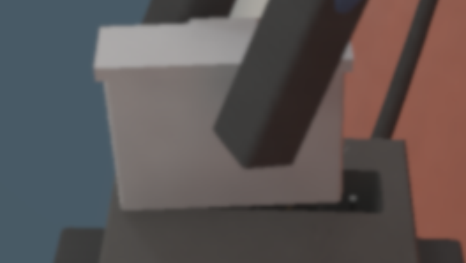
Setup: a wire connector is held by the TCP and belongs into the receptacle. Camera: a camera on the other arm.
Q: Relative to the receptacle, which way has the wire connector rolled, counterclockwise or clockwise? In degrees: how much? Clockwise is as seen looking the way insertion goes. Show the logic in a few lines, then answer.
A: Across its leading end, its midline runs from [122, 191] to [338, 182]
Matched to the receptacle, that would run from [123, 186] to [339, 187]
So it's rolled about 3° counterclockwise
So: Counterclockwise, 3°
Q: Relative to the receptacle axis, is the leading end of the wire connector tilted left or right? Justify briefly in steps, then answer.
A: Leading end at [231, 187]
20 mm back along its center line: [225, 73]
If it were straight, that would be at [231, 76]
The difference has a component of 6.2 px left
At about 8.36 px/mm, that's 6.2 / 8.36 = 0.7 mm
Its rear end leans asin(0.7 / 20) = 2° that way, so its leading end points right
So: Right
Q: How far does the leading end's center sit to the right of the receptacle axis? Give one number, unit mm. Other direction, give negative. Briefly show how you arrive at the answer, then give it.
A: Leading end at [231, 187], receptacle at [274, 188]
Gap along the axis ≈ 0.7 mm
Pushed straight in, it lands at [231, 190]
Its miss has a component of 43.0 px left
Scale that way ≈ 7.62 px/mm
Offset = 43.0 / 7.62 = 5.6 mm
So: -5.6
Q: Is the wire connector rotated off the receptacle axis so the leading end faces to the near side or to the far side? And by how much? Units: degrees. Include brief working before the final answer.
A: If it were straight, the wire connector would be seen about 39° from end-on
It's seen about 41° from end-on
Its rear end leans 41 - 39 = 2° to the far side, so its leading end points to the near side
So: Near side, 2°
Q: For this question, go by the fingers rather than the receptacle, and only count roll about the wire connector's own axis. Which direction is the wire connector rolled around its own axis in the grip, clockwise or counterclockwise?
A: Clockwise
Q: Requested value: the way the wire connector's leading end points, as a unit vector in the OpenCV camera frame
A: [0.01, 0.84, 0.54]
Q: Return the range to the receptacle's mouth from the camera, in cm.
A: 14.0 cm
